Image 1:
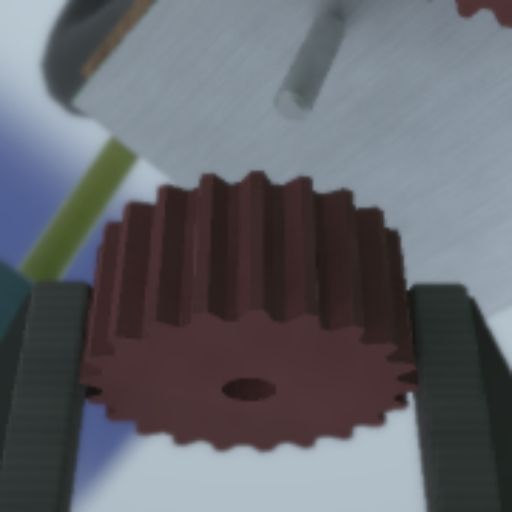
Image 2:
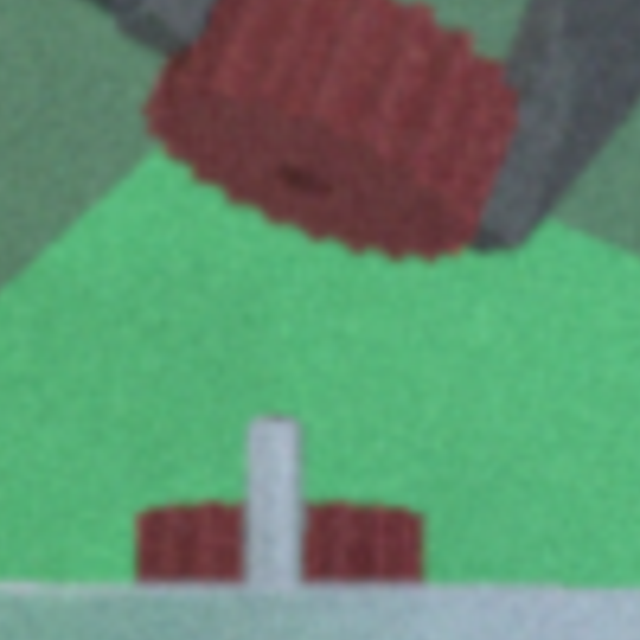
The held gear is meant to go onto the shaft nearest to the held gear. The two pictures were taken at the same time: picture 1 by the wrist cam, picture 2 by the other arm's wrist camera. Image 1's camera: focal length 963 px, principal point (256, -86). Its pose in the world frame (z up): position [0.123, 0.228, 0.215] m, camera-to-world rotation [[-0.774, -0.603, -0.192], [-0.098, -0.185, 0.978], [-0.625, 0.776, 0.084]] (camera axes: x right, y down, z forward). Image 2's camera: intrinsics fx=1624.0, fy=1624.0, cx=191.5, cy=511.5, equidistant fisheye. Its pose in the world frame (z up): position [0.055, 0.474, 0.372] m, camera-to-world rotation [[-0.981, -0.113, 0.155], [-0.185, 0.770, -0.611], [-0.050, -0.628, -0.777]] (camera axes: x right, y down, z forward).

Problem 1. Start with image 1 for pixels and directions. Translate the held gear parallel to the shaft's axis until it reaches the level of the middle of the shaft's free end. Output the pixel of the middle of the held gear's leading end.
(312, 117)
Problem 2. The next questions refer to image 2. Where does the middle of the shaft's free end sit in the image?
(275, 417)
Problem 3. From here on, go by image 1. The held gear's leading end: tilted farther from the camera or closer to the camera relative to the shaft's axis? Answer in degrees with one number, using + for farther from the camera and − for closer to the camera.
-4
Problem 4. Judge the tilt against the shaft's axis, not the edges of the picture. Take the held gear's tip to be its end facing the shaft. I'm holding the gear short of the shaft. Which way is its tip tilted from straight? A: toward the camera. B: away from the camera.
A
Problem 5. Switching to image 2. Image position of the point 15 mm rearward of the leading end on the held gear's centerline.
(353, 65)
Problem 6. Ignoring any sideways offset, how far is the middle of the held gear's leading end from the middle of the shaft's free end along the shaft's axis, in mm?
26 mm
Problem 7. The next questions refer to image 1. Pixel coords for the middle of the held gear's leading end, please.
(250, 257)
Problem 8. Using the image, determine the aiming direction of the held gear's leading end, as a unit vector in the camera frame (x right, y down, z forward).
[0.00, -0.66, 0.75]
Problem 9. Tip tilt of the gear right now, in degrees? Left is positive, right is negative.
+22°
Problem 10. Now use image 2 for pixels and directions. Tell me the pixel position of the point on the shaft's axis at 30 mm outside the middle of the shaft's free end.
(275, 143)
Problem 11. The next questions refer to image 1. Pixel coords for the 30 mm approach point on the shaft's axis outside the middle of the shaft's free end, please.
(213, 270)
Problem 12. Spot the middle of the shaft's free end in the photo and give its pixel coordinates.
(289, 110)
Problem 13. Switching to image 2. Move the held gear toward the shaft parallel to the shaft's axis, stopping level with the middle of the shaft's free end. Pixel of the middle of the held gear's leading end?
(304, 420)
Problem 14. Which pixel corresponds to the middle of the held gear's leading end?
(304, 181)
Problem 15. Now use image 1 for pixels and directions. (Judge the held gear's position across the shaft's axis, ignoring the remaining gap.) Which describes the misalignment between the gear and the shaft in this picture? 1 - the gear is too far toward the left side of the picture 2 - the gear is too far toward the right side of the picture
2
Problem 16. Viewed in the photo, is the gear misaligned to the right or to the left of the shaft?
Right
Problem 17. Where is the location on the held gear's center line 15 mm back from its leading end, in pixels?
(249, 379)
